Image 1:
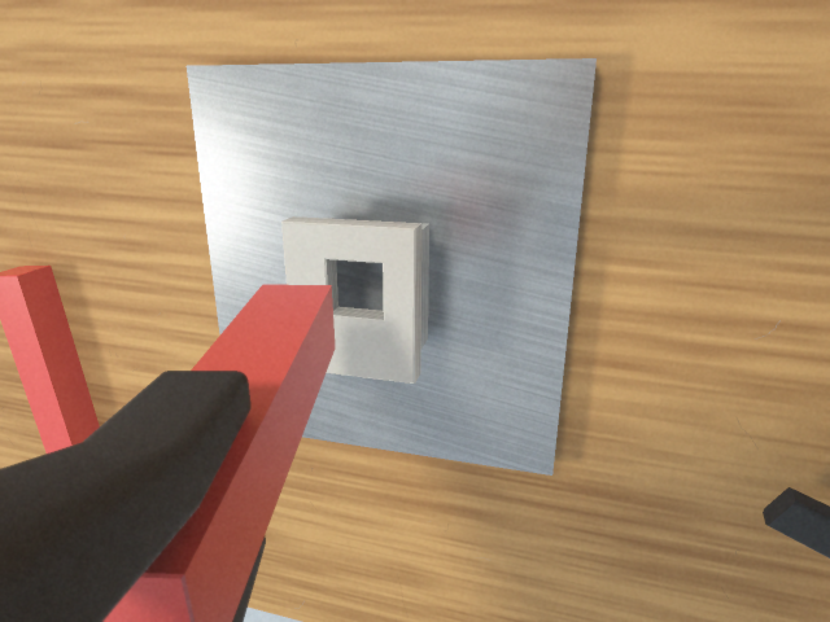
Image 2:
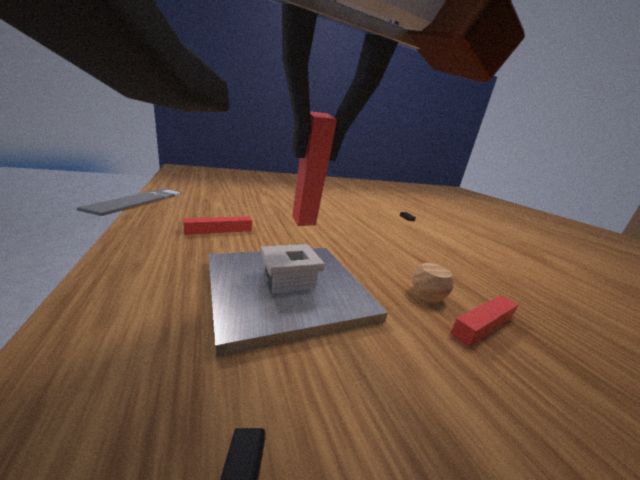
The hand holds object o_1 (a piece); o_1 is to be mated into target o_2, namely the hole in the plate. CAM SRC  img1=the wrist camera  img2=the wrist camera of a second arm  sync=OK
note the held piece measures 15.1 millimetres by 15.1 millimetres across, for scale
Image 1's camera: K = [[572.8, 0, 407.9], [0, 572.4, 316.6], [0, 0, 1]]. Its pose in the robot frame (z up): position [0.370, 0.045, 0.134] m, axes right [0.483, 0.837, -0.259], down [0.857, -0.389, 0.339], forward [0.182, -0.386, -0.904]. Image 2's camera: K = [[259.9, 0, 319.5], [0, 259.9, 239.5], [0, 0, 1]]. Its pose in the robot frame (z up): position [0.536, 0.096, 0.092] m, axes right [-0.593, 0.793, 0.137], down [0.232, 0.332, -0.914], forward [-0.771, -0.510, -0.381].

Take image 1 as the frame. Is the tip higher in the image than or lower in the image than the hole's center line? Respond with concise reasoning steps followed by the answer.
Tip at (300, 316), hole at (354, 290)
Gap along the axis ≈ 29.4 mm
Pushed straight in, it lands at (347, 279)
Its miss has a component of 10.2 px up in the image
Scale that way ≈ 3.56 px/mm
Offset = 10.2 / 3.56 = 2.9 mm
Answer: Higher

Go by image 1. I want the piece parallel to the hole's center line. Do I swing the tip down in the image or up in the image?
Down

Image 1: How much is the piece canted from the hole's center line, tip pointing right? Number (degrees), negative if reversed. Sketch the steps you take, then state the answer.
Tip at (300, 316)
50 mm back along its center line: (220, 454)
If it were straight, that would be at (148, 434)
The difference has a component of 65.5 px right
At about 6.23 px/mm, that's 65.5 / 6.23 = 10.5 mm
Its rear end leans asin(10.5 / 50) = 12° that way, so its tip points left
Answer: -12

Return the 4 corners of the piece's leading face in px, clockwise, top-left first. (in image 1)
(262, 284), (331, 284), (335, 347), (269, 346)

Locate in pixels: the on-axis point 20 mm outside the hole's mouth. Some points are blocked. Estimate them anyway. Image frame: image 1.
(325, 315)

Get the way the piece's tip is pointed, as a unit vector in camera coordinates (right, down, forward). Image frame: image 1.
[0.05, -0.39, 0.92]

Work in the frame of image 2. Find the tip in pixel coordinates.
(303, 220)

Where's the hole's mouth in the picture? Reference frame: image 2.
(297, 255)

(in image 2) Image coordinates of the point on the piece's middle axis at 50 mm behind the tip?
(314, 158)

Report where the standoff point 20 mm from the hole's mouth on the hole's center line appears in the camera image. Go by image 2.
(300, 232)

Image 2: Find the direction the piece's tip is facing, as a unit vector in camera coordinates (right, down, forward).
[-0.17, 0.81, 0.56]

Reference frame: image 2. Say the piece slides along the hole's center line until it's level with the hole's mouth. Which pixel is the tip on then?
(299, 253)

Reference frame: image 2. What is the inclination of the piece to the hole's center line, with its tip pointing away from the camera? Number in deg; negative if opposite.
12
